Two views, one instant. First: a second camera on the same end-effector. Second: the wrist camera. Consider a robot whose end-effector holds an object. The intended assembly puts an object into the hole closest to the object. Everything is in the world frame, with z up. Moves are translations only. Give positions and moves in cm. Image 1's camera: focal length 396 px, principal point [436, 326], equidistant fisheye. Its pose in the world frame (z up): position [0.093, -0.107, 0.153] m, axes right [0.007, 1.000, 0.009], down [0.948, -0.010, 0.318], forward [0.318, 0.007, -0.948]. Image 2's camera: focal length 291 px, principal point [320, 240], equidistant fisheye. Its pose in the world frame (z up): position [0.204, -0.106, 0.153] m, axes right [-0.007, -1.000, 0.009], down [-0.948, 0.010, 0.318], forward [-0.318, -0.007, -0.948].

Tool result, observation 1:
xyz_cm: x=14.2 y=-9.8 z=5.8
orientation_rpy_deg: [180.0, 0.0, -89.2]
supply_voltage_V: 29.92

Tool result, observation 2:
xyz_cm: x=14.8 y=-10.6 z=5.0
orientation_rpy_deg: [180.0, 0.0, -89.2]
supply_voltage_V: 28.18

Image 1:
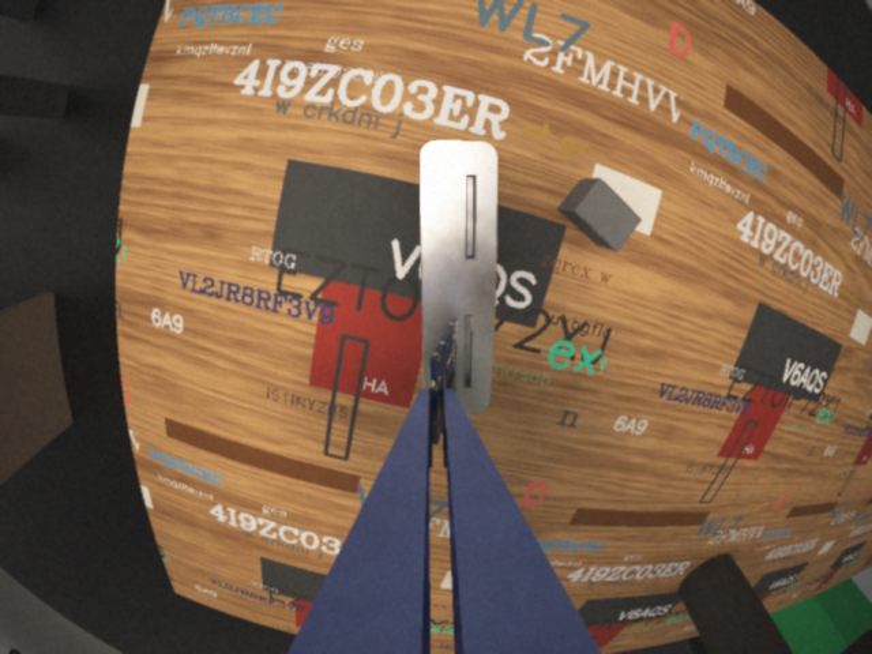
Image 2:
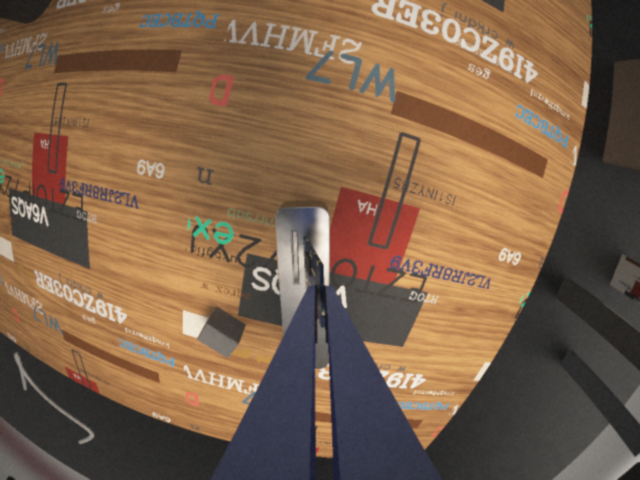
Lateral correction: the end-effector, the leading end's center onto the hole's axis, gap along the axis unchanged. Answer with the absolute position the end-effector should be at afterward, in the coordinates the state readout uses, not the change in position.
x=14.9 y=-10.1 z=5.0

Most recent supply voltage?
28.18 V

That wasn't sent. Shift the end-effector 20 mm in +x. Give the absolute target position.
x=16.8 y=-10.6 z=5.0
